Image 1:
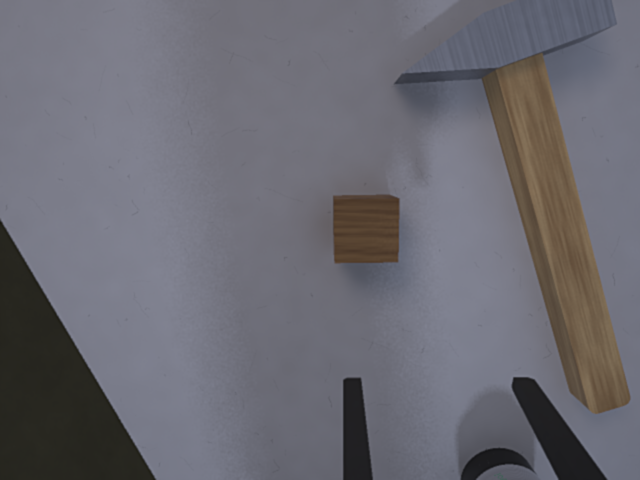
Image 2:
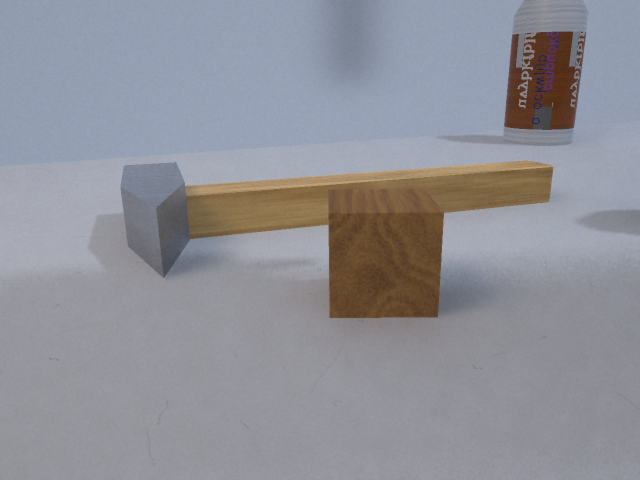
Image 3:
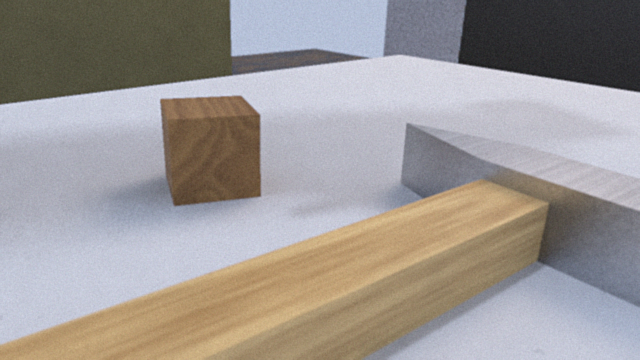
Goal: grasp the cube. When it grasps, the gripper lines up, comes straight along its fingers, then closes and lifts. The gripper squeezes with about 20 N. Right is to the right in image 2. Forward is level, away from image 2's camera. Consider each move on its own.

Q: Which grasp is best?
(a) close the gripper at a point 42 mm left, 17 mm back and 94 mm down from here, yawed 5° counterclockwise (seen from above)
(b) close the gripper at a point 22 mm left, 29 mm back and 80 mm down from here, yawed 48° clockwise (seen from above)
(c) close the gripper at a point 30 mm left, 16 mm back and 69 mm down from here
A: (a)

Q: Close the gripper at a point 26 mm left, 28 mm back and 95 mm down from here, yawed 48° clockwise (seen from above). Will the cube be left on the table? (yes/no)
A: yes

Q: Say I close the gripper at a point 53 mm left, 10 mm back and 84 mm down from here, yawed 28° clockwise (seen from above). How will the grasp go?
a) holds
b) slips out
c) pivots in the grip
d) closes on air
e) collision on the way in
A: b

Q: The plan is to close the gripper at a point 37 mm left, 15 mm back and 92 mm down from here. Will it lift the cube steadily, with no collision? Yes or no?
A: Yes

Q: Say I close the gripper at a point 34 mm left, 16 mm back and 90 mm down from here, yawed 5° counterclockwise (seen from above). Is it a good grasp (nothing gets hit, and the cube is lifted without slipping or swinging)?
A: Yes

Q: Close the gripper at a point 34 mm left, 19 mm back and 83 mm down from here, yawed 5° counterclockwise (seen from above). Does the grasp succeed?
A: Yes.

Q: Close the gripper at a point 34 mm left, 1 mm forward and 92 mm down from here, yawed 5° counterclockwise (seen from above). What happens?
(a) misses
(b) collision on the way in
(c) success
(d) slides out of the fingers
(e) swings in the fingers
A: b

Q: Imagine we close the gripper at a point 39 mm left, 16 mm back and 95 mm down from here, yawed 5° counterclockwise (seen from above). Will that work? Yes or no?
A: Yes
